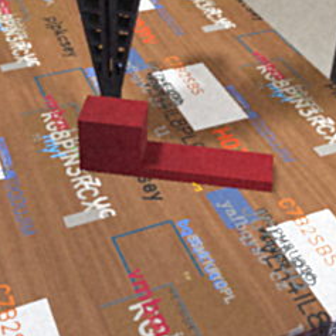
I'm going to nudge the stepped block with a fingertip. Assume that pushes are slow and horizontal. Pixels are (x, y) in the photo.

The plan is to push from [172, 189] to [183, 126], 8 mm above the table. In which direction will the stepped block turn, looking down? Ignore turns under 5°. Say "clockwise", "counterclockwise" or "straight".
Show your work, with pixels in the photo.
In the photo, it goes mostly up.
The center of mass is at [143, 145]. Projected to the push's height, it's at [142, 155].
The push's line passes right of the center of mass.
Pushing up, right of the center of mass, turns it counterclockwise.
Answer: counterclockwise
